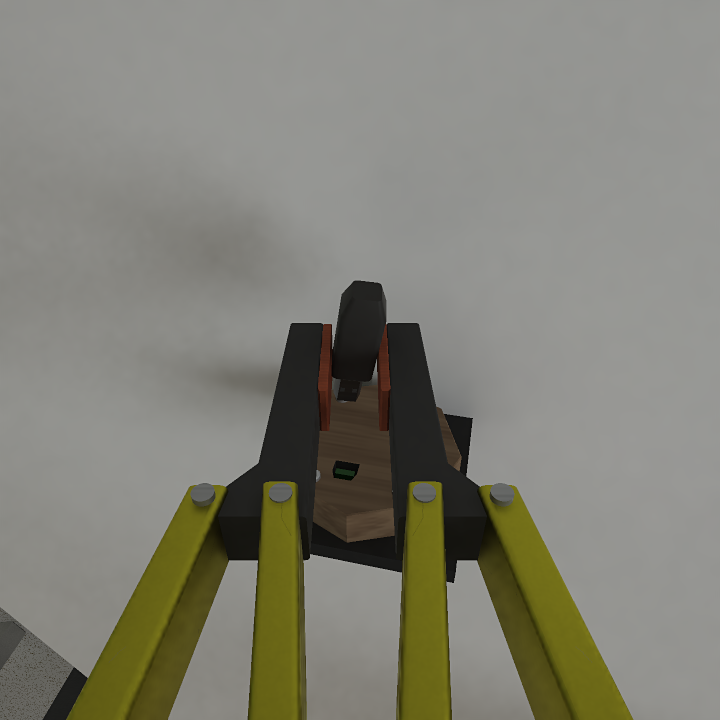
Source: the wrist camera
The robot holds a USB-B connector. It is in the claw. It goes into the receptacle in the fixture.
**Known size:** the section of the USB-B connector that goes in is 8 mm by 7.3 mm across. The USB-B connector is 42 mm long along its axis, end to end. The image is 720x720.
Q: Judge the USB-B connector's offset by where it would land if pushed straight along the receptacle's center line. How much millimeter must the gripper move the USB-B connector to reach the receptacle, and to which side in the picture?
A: 1 mm to the left

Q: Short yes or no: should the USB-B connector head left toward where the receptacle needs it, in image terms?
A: Yes

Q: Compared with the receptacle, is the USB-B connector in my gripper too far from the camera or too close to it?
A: It's too far from the camera.

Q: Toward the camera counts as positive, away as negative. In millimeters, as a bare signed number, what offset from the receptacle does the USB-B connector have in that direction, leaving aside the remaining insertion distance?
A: -2

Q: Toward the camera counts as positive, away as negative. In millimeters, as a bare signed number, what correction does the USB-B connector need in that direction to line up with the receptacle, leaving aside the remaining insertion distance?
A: 2

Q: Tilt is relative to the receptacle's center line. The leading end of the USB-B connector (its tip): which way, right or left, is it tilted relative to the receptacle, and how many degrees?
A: Left, 7°

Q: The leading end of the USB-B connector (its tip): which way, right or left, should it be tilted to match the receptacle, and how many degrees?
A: Right, 7°

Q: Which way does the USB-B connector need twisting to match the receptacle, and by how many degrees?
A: Clockwise, 13°

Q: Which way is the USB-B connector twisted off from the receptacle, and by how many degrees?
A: Counterclockwise, 13°

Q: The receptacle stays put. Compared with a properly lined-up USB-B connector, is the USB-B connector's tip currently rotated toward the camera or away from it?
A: The tip is rotated 13° away from the camera.

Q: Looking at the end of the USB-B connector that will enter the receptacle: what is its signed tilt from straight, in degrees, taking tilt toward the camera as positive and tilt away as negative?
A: -13°

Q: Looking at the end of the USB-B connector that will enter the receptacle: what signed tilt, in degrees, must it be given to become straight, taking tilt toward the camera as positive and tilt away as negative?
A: 13°
